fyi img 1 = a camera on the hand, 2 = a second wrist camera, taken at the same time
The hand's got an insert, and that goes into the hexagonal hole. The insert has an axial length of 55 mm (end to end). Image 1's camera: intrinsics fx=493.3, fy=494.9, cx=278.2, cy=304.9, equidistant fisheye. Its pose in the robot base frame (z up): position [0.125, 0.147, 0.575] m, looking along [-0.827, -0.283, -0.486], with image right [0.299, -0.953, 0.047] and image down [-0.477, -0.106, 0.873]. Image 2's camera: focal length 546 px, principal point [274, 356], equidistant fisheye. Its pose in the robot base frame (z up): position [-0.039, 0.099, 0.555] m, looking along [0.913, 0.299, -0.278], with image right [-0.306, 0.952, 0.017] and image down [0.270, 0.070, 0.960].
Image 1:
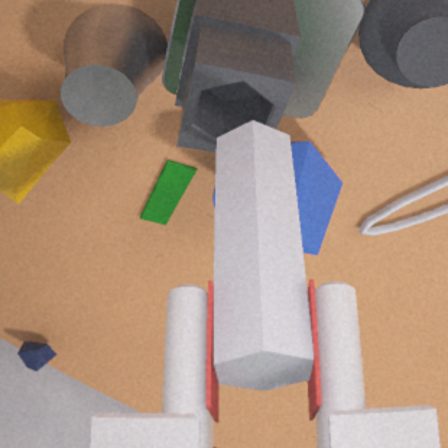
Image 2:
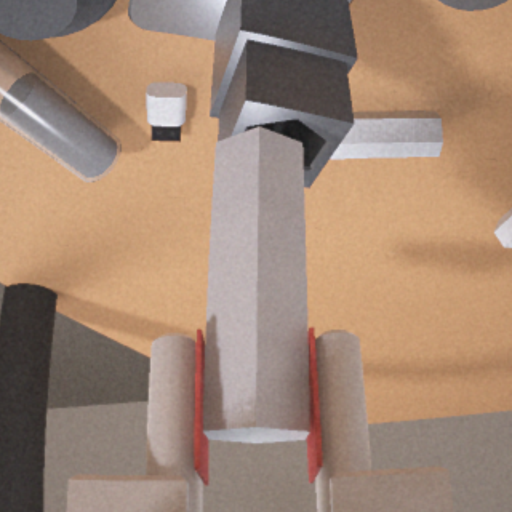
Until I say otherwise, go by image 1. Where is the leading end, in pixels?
[253, 151]
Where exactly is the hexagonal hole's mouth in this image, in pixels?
[232, 115]
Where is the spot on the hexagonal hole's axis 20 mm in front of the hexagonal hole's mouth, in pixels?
[231, 174]
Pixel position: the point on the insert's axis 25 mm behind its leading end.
[257, 234]
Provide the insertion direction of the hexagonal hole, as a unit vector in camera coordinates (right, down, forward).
[-0.05, -0.87, 0.49]
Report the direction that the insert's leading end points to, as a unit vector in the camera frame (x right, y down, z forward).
[-0.06, -0.87, 0.49]
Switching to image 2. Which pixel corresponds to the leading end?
[259, 157]
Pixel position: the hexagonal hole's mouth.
[281, 148]
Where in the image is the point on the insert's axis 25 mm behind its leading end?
[257, 268]
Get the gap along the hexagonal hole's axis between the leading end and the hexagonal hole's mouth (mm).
6.7 mm
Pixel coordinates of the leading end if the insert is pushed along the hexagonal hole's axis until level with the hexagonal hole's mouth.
[259, 131]
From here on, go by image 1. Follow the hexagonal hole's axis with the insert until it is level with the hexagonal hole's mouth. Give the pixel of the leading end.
[253, 133]
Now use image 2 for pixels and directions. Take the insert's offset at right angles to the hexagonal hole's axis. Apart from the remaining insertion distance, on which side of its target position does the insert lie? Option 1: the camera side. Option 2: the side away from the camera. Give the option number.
1
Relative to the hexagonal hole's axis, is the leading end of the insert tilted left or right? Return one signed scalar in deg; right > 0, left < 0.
1
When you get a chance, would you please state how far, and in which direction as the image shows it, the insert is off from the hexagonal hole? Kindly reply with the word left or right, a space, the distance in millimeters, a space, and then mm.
left 4.6 mm
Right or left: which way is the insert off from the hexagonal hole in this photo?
It's off to the left.
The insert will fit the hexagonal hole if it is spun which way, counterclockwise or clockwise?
clockwise
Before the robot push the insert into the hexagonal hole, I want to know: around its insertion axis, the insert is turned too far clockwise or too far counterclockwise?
Too far counterclockwise
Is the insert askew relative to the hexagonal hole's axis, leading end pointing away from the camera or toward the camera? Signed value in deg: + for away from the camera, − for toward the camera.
0
